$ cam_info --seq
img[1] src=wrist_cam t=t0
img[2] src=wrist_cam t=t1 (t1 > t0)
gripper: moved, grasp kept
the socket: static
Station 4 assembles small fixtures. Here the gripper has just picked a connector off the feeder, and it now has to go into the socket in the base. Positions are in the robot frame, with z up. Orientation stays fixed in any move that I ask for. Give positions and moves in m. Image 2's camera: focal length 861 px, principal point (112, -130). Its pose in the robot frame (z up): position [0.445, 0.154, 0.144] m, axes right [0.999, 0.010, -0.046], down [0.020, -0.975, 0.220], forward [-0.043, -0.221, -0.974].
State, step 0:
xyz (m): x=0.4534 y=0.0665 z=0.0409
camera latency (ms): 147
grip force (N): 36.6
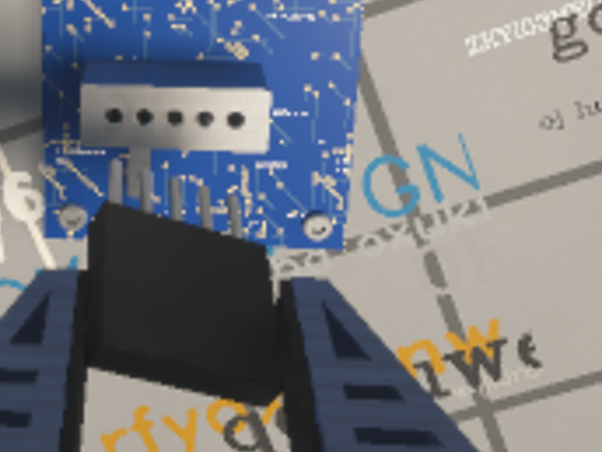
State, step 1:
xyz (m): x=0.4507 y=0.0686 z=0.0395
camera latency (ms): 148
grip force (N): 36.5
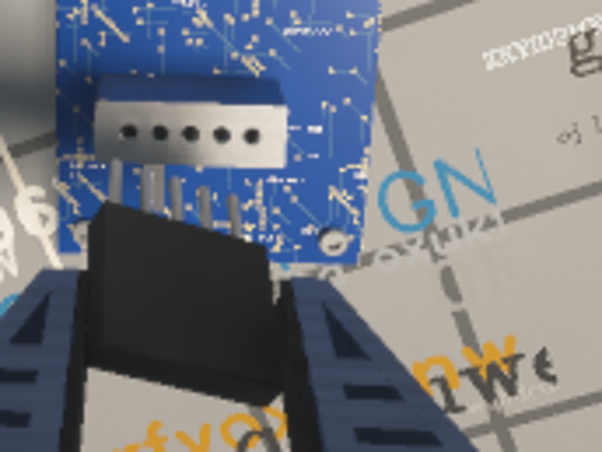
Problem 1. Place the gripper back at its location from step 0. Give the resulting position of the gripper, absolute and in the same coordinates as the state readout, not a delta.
x=0.4534 y=0.0665 z=0.0409

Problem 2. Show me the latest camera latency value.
148 ms
